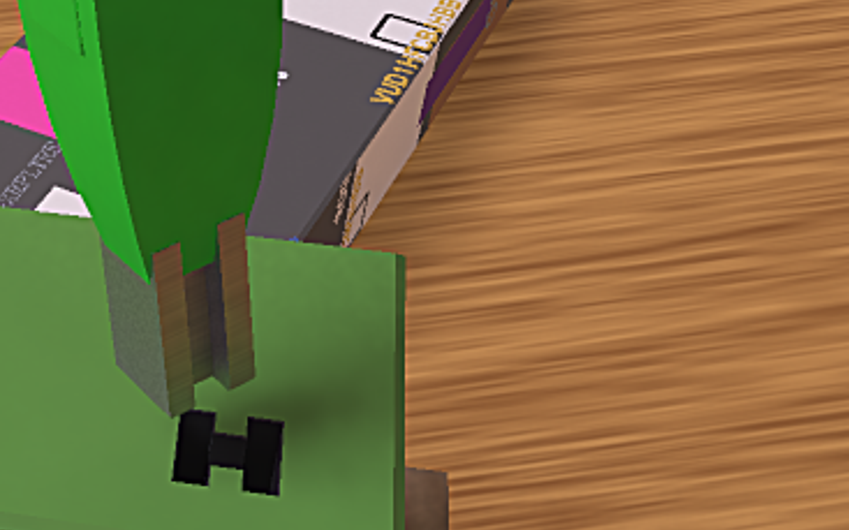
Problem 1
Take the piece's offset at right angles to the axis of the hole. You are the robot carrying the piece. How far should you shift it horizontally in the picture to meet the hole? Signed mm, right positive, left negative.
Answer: +3.3 mm
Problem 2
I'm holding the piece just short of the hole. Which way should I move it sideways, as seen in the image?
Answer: Right.
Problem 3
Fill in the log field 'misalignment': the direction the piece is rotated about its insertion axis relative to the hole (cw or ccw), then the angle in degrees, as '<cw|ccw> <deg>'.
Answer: ccw 38.1
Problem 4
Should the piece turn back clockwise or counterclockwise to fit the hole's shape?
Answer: clockwise
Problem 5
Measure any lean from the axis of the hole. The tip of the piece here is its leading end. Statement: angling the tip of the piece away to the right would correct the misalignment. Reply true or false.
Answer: false
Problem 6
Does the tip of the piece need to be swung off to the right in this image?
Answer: No.
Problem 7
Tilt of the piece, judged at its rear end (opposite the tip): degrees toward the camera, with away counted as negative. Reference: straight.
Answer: -1.6°
